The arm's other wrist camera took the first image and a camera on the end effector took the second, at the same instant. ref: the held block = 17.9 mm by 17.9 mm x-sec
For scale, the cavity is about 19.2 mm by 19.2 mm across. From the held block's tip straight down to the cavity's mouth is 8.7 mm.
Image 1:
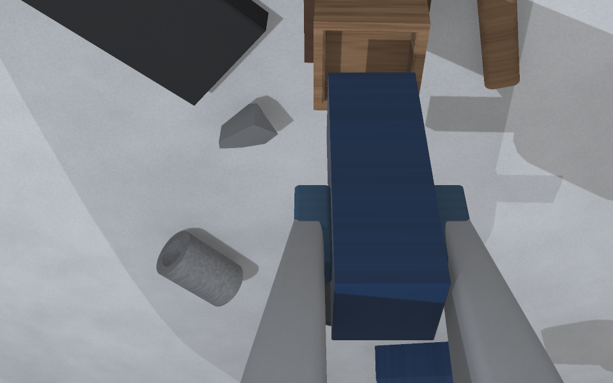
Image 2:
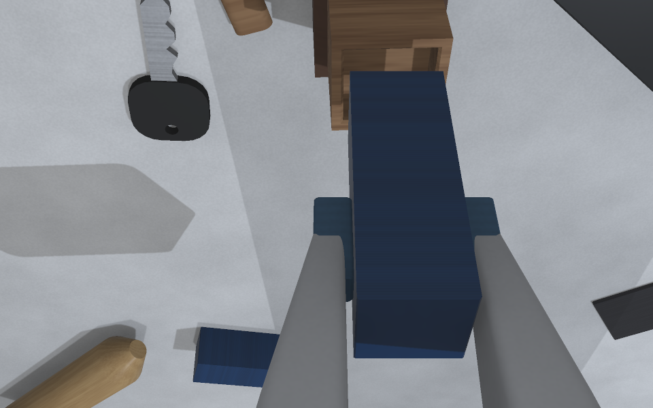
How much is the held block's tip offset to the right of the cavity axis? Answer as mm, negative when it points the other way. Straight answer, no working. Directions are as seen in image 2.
0.4
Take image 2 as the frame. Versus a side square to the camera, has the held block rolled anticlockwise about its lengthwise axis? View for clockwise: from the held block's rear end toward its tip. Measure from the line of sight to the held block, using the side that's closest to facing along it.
No
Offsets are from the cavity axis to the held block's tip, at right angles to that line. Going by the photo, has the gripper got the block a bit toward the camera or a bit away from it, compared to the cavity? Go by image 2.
A bit toward the camera, 2.5 mm.
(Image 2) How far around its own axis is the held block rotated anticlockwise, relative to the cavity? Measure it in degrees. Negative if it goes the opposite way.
0
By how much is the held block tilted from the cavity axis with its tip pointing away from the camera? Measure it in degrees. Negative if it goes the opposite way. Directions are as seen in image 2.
1
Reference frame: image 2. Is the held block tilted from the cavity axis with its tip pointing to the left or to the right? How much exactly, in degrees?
Right, 2 deg
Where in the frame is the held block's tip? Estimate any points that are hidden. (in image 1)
(368, 104)
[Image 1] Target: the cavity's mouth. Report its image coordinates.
(368, 69)
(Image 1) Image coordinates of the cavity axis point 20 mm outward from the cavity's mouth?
(370, 131)
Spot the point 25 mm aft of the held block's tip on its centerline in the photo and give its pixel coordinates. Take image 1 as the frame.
(376, 191)
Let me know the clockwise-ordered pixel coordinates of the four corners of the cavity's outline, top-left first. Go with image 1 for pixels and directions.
(325, 32), (416, 34), (406, 104), (324, 102)
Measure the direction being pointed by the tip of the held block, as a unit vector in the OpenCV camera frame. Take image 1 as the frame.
[0.00, -0.76, 0.65]
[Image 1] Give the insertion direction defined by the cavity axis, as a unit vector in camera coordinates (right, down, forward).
[0.04, -0.75, 0.66]
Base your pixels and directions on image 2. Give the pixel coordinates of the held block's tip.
(393, 105)
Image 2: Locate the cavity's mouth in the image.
(388, 87)
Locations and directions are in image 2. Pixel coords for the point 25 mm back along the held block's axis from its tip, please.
(401, 198)
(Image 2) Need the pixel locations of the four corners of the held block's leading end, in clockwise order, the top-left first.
(349, 70), (443, 70), (432, 138), (347, 138)
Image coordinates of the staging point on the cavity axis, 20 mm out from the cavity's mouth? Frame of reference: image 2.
(398, 154)
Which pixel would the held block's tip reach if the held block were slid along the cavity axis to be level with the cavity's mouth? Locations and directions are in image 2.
(389, 77)
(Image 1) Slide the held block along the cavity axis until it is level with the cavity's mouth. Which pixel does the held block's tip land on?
(367, 79)
